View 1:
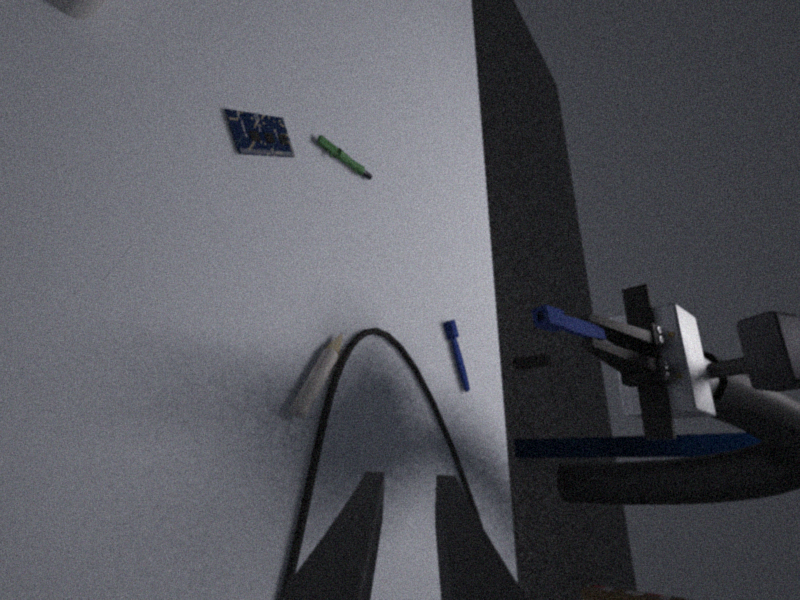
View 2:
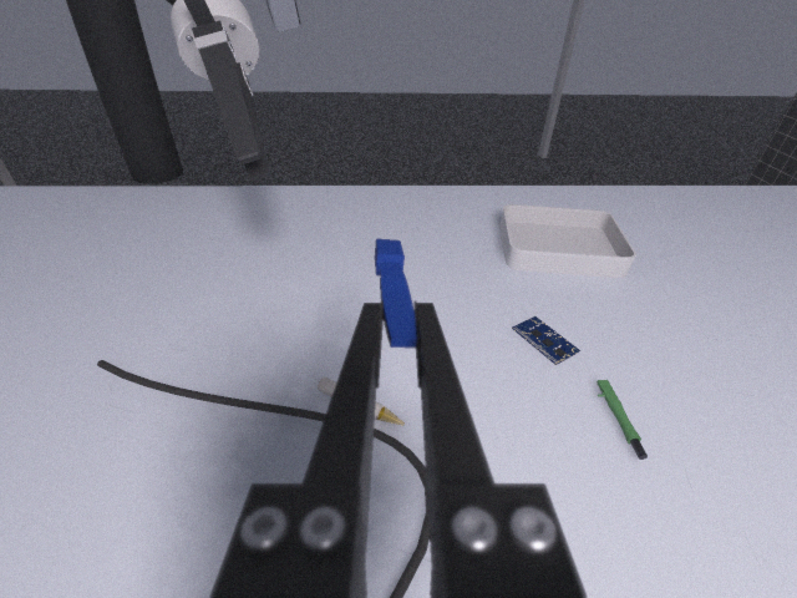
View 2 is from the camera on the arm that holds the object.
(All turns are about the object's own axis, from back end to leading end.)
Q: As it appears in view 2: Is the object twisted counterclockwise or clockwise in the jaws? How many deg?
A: 6° clockwise
